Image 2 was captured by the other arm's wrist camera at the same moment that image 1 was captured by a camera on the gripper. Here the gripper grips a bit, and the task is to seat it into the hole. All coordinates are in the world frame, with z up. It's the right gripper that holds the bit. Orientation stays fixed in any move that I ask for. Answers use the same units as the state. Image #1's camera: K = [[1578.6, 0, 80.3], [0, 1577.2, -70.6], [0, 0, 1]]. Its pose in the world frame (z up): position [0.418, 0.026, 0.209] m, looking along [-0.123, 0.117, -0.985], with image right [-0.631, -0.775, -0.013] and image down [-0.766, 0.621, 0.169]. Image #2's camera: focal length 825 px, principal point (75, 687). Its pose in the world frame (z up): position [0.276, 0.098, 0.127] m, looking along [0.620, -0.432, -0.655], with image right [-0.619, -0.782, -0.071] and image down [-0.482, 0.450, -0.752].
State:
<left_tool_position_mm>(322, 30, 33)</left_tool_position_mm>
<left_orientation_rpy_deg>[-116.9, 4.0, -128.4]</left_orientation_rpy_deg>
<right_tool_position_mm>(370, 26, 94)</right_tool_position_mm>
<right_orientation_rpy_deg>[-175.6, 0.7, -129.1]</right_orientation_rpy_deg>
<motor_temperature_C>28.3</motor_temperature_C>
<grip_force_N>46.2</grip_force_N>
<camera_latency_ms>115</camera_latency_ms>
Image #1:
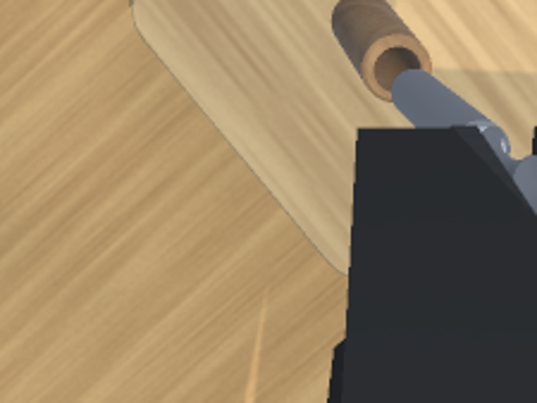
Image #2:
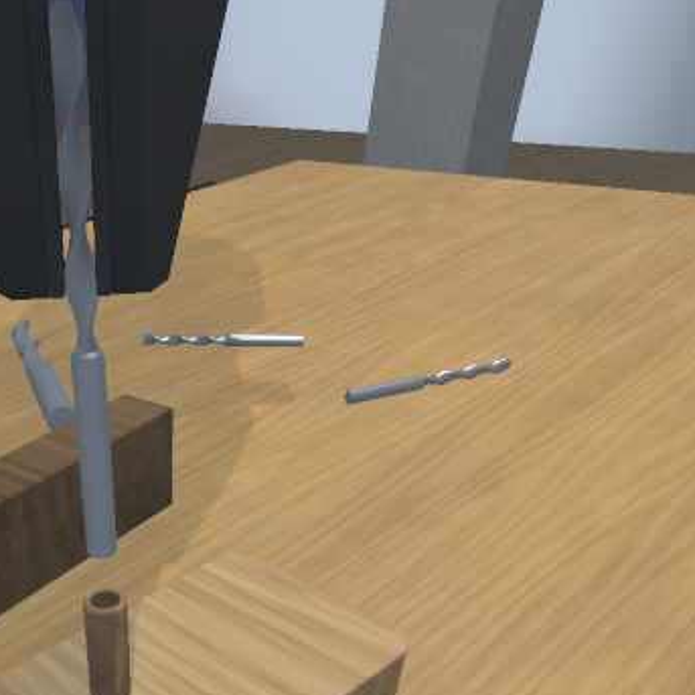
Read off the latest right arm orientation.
[-175.6, 0.7, -129.1]
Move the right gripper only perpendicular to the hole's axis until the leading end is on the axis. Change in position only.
(0, 0, 0)
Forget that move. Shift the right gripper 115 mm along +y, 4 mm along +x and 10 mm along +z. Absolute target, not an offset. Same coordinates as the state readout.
(374, 141, 104)
